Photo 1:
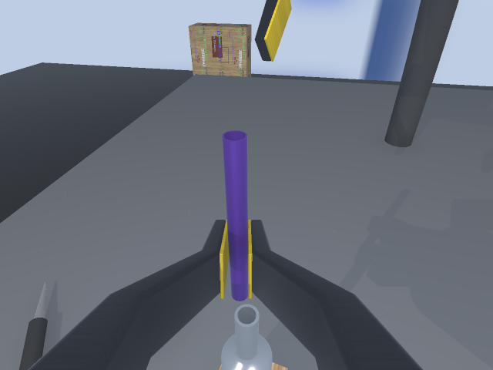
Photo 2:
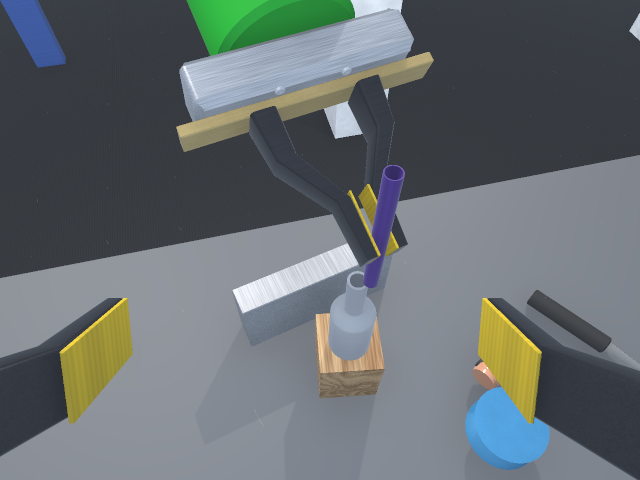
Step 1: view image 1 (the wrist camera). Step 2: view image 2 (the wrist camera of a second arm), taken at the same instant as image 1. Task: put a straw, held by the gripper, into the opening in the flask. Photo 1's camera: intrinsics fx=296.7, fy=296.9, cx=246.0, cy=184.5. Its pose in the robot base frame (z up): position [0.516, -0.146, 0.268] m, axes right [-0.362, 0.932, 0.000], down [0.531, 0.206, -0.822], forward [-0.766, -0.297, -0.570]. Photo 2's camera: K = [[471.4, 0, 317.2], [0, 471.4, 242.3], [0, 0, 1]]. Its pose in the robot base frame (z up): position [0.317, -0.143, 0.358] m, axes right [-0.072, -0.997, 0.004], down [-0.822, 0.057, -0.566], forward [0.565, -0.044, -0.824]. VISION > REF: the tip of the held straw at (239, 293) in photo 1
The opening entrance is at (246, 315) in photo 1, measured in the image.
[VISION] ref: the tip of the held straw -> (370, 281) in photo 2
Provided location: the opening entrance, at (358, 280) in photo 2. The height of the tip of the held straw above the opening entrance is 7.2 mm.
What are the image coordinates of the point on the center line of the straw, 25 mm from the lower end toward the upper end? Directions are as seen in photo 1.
(238, 257)
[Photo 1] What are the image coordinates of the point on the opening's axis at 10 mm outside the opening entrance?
(246, 302)
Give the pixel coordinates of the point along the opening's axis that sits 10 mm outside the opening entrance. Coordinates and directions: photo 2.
(359, 270)
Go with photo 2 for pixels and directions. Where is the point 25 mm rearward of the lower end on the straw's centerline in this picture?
(376, 255)
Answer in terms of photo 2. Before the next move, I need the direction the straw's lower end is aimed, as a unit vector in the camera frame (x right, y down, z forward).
[-0.01, 0.56, 0.83]
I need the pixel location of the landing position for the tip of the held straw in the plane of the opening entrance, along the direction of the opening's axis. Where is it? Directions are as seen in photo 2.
(369, 287)
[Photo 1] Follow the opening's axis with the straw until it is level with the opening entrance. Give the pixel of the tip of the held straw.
(240, 302)
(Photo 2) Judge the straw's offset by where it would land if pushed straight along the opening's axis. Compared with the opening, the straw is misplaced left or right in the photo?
Right
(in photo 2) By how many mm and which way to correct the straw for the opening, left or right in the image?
6.6 mm left
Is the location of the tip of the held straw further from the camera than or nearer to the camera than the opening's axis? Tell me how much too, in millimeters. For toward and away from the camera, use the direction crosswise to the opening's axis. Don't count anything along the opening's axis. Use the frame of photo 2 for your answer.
Nearer, 3.3 mm
